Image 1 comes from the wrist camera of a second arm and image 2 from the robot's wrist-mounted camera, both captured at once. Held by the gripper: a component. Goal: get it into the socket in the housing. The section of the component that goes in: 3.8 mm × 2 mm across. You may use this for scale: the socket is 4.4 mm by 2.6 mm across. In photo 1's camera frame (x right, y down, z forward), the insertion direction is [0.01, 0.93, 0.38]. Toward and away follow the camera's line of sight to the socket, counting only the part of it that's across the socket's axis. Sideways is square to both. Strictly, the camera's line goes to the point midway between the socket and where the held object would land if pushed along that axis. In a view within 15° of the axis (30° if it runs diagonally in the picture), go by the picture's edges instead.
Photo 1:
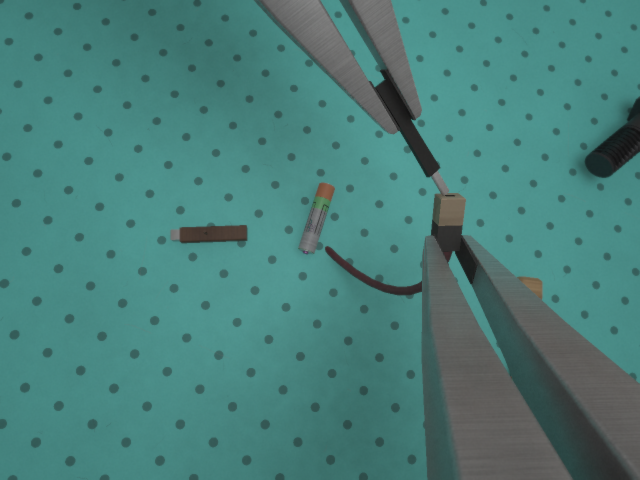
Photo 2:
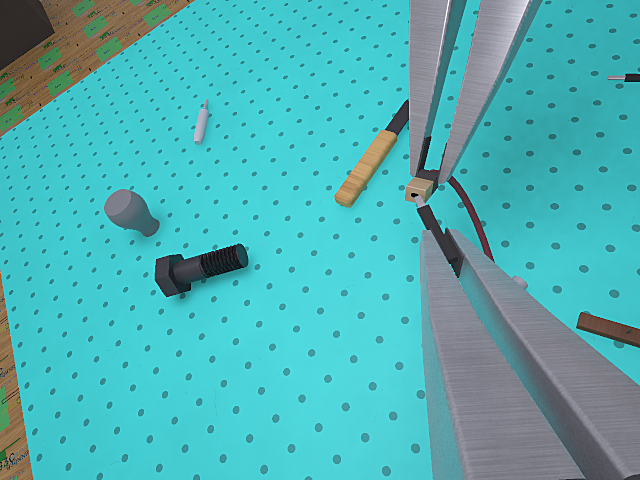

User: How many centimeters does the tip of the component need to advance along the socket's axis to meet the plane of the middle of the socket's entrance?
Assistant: 0.10 cm
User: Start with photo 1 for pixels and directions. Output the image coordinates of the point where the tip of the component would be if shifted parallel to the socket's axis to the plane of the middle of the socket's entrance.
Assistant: [445, 195]
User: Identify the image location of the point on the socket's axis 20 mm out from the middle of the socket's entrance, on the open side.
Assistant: [455, 147]
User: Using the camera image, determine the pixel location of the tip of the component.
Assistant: [446, 193]
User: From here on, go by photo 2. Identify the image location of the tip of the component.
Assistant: [417, 197]
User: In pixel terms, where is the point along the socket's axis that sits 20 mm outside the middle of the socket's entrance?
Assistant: [400, 212]
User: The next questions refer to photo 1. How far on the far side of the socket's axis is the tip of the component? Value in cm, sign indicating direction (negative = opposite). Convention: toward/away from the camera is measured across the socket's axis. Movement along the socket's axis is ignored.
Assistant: -0.05
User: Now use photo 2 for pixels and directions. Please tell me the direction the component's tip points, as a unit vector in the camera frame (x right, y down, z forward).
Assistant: [-0.06, -0.57, 0.82]
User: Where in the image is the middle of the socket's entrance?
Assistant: [414, 195]
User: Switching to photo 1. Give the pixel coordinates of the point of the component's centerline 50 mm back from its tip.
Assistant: [384, 90]
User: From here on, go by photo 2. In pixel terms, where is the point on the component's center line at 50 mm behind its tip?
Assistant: [447, 257]
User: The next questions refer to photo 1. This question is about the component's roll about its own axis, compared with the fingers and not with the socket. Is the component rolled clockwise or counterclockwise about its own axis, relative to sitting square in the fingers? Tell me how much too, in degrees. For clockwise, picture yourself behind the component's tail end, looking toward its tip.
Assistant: Unclear from this view: probably between 9 degrees clockwise and 27 degrees counterclockwise. A closer look or another angle would help.
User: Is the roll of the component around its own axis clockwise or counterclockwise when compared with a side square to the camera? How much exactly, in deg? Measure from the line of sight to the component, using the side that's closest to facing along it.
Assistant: Hard to tell from this view: somewhere between 6 degrees counterclockwise and 55 degrees counterclockwise. A closer look or another angle would help.
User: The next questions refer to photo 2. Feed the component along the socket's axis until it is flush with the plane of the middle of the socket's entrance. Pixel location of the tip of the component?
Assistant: [418, 196]
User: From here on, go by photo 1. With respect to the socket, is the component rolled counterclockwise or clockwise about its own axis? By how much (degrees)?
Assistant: Unclear from this view: somewhere between 8 degrees counterclockwise and 44 degrees counterclockwise. A closer look or another angle would help.
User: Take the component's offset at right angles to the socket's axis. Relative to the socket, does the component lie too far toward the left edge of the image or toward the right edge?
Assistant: It lies too far toward the left edge.
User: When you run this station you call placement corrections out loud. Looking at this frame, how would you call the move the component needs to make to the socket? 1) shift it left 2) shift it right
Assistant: 2
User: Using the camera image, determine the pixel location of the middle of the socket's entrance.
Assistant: [450, 195]
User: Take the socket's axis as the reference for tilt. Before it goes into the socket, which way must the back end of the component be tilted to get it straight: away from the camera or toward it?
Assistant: The back end must be tilted 12° away from the camera.
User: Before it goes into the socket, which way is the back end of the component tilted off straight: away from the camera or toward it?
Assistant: The back end is tilted 12° toward the camera.
